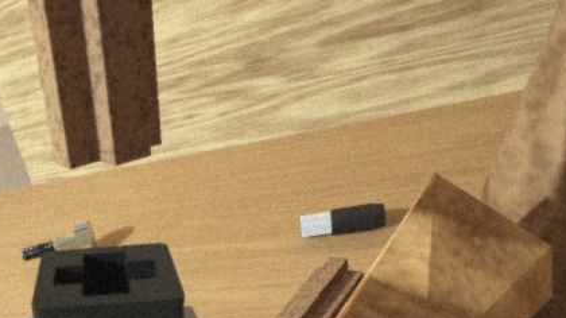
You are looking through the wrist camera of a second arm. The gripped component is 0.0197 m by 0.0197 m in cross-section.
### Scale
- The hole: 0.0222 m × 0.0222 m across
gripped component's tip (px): (108, 154)
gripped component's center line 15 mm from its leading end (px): (97, 68)
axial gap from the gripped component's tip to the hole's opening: 0.024 m
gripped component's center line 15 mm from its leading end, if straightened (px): (103, 68)
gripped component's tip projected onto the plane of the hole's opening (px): (114, 268)
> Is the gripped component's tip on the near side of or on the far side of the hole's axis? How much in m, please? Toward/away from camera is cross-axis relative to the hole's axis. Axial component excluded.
0.001 m to the far side
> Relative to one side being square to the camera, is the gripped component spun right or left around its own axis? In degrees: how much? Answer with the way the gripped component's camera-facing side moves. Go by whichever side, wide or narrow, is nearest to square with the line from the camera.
26.1 deg right
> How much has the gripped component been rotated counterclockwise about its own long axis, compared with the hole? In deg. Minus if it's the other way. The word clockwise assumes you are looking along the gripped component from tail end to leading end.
25.8
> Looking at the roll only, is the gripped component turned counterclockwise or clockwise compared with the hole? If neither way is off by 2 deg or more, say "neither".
counterclockwise
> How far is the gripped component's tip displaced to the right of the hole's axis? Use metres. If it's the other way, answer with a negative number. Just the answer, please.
0.002
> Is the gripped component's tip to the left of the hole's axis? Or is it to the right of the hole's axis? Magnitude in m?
0.002 m right
